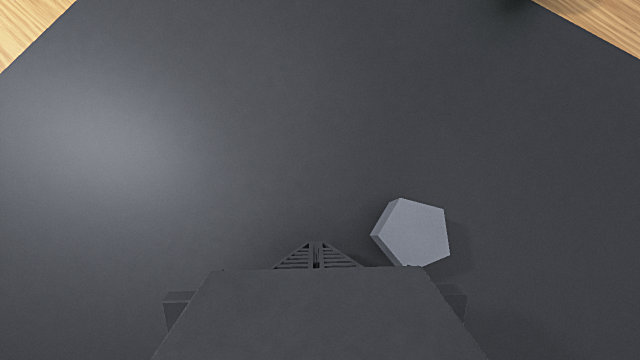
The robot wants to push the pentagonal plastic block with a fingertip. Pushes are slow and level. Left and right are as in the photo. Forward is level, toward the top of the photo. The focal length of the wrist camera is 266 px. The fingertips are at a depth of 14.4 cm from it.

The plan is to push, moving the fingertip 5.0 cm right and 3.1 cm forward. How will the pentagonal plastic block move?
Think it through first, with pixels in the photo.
The push goes from (315, 254) to (404, 197).
In the photo, it goes mostly right.
The center of mass is at (408, 233).
The push's line passes above the center of mass.
Pushing right, above the center of mass, turns it clockwise.
Answer: It slides, and turns clockwise by about 50° (seen from above).
